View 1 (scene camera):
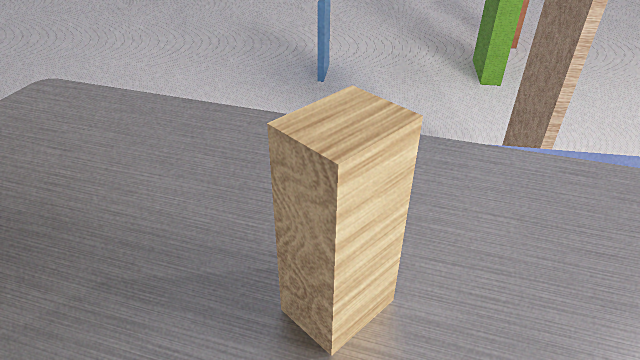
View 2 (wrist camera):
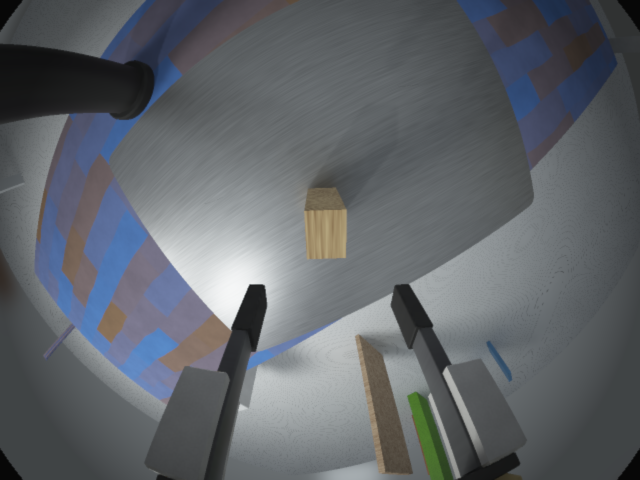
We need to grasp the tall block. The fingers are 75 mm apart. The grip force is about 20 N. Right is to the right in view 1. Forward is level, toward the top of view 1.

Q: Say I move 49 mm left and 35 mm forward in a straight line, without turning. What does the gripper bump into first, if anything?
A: Nothing
